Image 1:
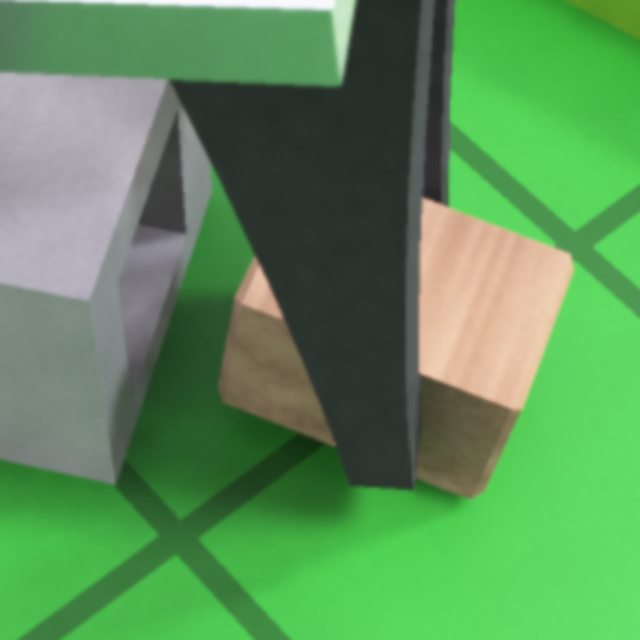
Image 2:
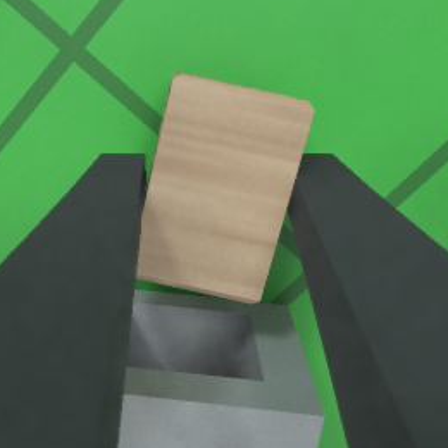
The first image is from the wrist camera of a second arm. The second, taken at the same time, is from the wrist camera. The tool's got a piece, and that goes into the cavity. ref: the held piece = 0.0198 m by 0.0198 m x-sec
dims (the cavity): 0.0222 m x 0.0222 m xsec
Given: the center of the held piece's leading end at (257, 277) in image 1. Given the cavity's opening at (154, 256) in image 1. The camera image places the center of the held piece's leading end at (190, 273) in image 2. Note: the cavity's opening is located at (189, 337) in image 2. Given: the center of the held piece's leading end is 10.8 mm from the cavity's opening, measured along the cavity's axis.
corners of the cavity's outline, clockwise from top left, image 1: (177, 108), (186, 234), (132, 399), (117, 281)
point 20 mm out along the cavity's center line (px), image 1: (340, 294)
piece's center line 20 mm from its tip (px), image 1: (435, 346)
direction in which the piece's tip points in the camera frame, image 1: [-0.93, -0.36, 0.09]
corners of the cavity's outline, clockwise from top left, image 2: (126, 301), (249, 314), (264, 381), (117, 365)
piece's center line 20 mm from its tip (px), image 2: (221, 152)
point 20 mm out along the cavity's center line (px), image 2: (204, 224)
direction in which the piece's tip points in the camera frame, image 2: [-0.20, 0.94, 0.28]
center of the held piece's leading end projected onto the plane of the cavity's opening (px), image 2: (182, 332)
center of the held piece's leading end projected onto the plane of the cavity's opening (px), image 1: (158, 257)
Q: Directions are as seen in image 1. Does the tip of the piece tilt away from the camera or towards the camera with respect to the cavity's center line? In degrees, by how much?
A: 2 degrees towards
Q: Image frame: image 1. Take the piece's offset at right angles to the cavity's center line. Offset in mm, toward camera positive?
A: -1.9 mm
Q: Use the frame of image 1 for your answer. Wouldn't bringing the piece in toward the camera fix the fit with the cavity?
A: Yes
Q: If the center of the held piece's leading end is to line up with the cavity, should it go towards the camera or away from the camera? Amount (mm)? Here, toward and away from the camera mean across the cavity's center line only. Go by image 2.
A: 1.5 mm towards
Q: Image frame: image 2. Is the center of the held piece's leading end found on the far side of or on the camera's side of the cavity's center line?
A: far side
